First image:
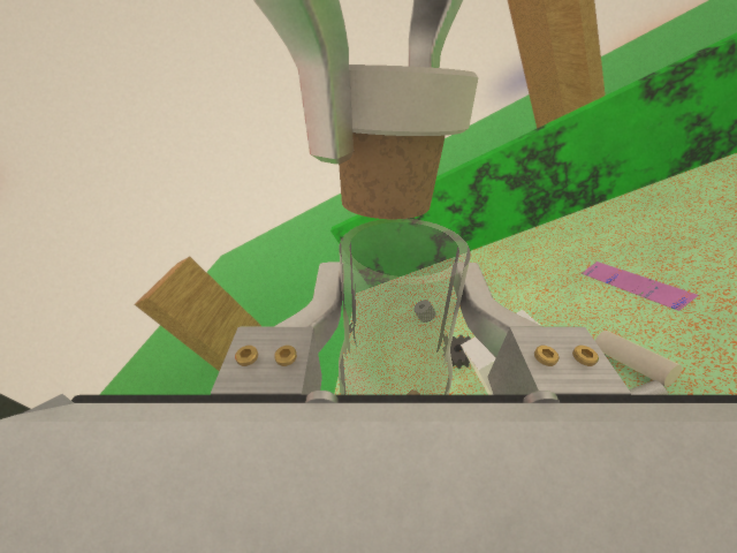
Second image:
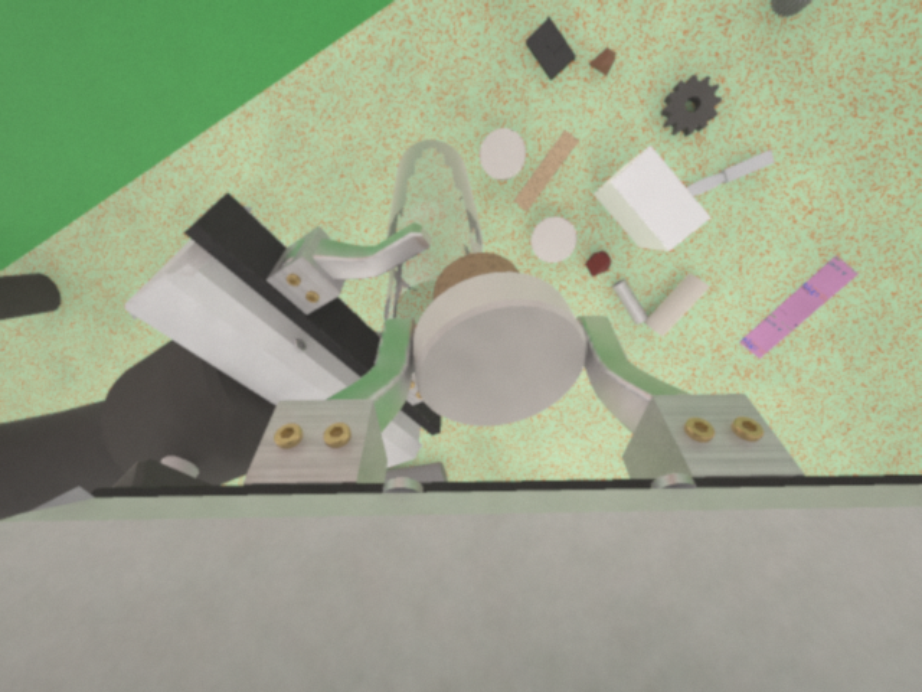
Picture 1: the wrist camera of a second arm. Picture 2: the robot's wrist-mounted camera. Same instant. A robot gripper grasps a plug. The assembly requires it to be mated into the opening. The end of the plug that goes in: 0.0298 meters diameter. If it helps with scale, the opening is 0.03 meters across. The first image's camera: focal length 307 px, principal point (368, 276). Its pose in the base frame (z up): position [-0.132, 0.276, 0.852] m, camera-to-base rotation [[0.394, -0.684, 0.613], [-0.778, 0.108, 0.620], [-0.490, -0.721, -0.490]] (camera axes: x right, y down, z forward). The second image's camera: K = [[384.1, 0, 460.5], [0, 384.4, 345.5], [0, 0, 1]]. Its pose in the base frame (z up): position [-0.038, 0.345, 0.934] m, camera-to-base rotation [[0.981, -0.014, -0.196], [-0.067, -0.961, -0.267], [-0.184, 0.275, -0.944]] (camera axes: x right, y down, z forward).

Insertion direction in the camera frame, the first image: [0.00, 0.82, 0.58]
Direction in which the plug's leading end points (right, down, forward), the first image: [-0.04, 0.85, 0.52]
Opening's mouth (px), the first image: (403, 245)
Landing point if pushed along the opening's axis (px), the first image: (385, 218)
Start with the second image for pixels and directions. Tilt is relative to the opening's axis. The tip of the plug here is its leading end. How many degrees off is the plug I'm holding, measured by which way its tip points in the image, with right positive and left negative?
-4°
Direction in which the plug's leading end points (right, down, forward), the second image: [-0.14, -0.66, 0.74]
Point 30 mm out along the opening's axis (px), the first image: (412, 126)
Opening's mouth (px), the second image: (438, 318)
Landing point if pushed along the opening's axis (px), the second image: (476, 283)
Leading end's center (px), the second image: (478, 293)
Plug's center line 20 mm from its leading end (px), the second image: (491, 335)
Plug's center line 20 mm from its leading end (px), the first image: (390, 133)
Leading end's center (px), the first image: (385, 203)
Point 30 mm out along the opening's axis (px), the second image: (440, 384)
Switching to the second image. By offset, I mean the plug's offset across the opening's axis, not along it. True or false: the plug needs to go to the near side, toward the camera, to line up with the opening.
False
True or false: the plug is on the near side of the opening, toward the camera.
True
